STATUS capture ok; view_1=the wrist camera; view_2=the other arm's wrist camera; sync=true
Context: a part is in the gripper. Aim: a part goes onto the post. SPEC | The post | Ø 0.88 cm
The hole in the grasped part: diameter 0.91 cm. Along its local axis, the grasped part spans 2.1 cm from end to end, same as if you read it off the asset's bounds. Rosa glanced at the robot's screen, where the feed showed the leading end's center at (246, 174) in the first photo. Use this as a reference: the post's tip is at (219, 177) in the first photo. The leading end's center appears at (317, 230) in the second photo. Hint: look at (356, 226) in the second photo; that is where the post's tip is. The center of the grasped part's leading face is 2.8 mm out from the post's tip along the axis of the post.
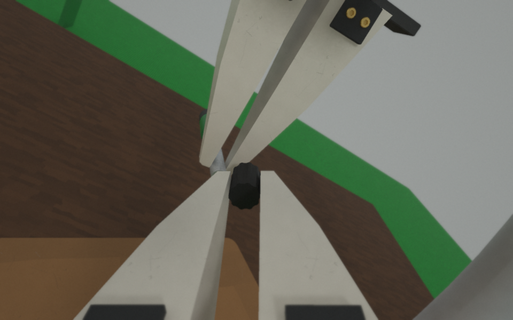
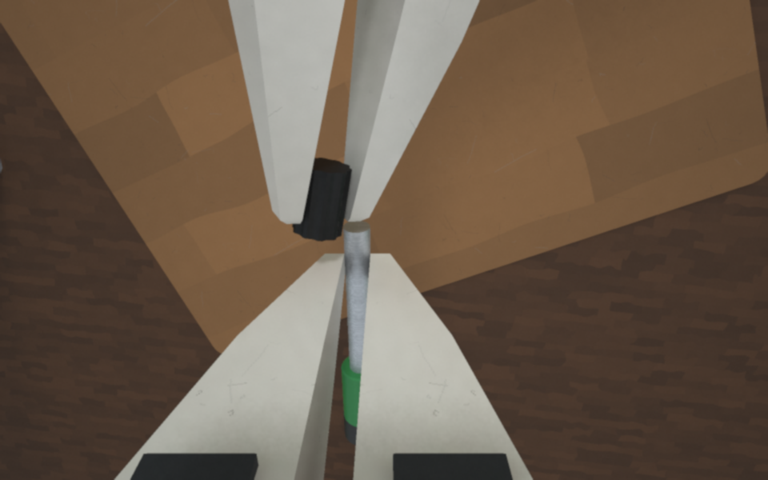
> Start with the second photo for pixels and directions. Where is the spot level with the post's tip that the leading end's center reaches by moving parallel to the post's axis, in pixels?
(317, 238)

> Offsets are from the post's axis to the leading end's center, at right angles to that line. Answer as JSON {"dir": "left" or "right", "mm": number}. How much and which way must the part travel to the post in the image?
{"dir": "right", "mm": 13}

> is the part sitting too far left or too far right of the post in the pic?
too far left

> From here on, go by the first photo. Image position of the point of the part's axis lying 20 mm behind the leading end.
(244, 195)

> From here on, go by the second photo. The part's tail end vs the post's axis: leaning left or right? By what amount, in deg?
right, 11 degrees

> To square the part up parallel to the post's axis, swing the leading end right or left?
right

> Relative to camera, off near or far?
Near

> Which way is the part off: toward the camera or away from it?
Toward the camera, 7 mm.

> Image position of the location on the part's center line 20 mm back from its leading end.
(325, 168)

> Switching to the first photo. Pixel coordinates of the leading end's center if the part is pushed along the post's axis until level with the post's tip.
(245, 172)

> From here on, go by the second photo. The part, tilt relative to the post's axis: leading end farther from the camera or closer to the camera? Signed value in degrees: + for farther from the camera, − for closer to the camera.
-5

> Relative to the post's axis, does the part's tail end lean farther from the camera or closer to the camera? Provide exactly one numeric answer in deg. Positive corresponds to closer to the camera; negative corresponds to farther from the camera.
-5

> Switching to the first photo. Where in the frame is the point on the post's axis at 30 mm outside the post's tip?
(225, 210)

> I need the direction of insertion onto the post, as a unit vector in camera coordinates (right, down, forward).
[-0.19, -0.44, 0.88]

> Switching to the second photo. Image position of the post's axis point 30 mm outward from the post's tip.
(353, 136)
